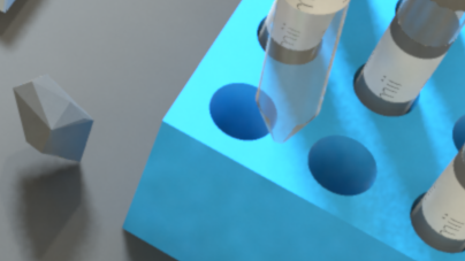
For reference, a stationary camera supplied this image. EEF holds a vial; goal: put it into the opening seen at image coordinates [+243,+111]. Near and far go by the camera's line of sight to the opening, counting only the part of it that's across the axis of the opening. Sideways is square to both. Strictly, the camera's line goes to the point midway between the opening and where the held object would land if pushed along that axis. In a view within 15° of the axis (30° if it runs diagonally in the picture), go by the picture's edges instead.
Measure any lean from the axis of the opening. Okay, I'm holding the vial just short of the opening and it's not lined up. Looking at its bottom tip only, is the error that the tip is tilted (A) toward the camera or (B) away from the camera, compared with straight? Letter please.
A
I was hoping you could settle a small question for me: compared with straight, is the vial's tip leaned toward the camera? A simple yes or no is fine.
Yes
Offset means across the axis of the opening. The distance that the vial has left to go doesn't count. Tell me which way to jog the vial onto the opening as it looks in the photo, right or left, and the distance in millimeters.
Left, 10.9 millimeters
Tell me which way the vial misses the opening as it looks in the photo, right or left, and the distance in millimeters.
Right, 10.9 millimeters
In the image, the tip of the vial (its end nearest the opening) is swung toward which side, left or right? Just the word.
right
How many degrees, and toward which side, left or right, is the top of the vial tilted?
9 degrees, left
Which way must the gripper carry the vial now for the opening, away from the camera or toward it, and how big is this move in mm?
Away from the camera, 10.0 mm.
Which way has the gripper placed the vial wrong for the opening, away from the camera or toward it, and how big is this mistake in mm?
Toward the camera, 10.0 mm.
